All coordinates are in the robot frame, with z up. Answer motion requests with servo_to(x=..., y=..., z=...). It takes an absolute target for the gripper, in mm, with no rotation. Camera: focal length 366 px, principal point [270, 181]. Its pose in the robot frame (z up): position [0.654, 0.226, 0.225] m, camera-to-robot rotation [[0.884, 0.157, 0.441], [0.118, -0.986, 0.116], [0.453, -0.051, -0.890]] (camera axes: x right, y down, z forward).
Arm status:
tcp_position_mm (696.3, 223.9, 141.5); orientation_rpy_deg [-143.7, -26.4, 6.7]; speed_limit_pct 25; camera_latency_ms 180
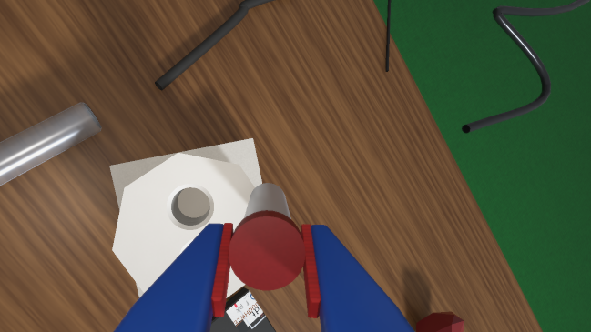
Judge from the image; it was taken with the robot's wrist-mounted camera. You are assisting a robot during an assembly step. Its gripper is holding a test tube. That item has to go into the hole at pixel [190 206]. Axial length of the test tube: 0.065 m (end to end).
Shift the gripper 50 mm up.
servo_to(x=696.3, y=223.9, z=191.5)
